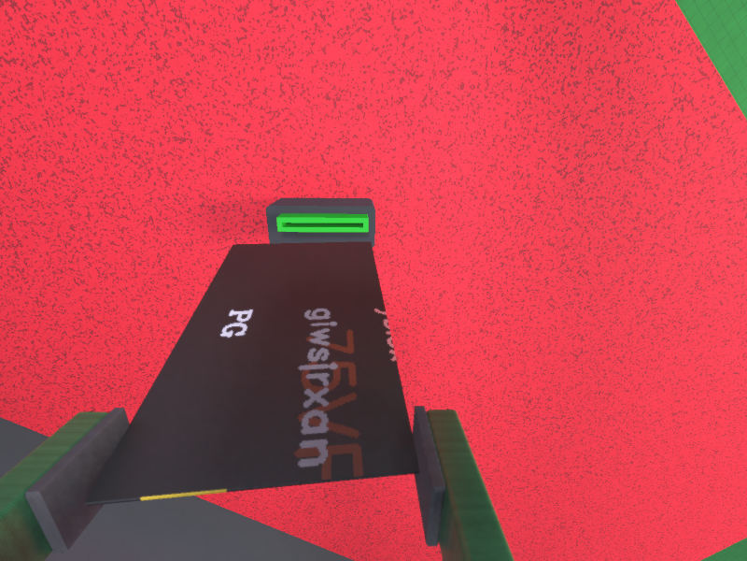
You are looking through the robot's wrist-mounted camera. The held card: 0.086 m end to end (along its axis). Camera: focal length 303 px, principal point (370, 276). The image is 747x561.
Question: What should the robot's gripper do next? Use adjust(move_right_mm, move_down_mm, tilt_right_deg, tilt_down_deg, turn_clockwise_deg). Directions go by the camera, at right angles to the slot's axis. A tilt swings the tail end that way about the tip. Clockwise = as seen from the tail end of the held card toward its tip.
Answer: adjust(-2.6, 13.7, -3, -12, 0)
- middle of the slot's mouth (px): (322, 225)
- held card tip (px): (303, 243)
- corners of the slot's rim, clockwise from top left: (281, 222), (363, 223), (363, 227), (282, 227)
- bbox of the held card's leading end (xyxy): [236, 241, 367, 246]
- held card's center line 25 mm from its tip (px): (297, 279)
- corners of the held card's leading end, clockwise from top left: (236, 244), (367, 241), (367, 243), (237, 246)
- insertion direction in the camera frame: [-0.04, -0.39, 0.92]
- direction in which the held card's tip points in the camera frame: [-0.10, -0.56, 0.82]
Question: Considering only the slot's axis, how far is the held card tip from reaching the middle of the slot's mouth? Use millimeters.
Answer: Can't tell exactly when looking along the axis: about 87 to 110 mm. A side view would settle it.
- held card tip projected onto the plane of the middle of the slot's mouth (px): (325, 205)
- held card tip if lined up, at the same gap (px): (300, 275)
